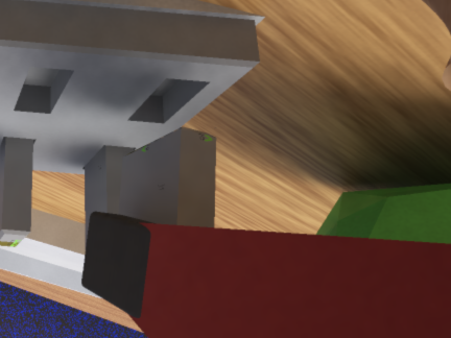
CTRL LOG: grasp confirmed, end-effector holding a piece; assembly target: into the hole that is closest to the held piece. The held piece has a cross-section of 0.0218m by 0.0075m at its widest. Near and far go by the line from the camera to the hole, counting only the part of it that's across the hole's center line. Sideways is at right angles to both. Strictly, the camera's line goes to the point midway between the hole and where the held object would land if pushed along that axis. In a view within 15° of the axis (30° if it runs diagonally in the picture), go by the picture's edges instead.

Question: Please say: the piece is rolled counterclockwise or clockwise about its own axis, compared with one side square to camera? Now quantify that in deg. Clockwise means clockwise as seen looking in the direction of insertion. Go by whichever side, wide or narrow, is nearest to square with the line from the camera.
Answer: 32° clockwise
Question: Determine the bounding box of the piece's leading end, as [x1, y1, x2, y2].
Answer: [129, 126, 208, 158]
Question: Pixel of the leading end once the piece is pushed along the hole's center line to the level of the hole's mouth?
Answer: [163, 99]
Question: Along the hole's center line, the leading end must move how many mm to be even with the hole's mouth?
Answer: 10 mm
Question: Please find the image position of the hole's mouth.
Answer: [165, 102]
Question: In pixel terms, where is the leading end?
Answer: [165, 144]
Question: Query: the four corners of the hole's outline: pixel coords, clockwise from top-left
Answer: [166, 78], [210, 82], [164, 123], [127, 120]
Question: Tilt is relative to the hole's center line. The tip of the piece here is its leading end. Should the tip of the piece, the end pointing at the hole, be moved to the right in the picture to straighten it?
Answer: No
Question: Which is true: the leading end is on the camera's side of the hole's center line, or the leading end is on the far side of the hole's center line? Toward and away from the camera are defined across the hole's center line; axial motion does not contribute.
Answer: Camera's side
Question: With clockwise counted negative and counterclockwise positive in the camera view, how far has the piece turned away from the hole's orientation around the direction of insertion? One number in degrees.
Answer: -11°
